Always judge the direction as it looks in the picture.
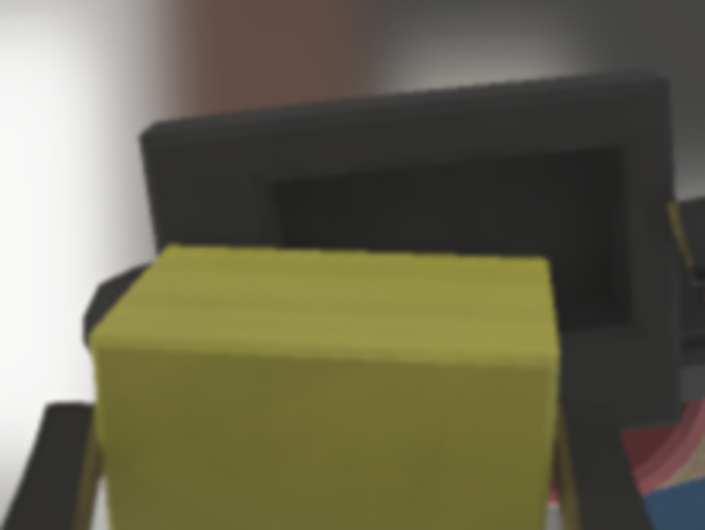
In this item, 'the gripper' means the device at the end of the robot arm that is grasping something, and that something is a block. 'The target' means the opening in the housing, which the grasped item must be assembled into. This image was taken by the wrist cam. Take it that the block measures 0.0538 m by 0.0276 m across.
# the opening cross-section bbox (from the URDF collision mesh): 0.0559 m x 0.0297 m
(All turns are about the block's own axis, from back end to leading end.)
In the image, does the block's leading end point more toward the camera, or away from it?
away
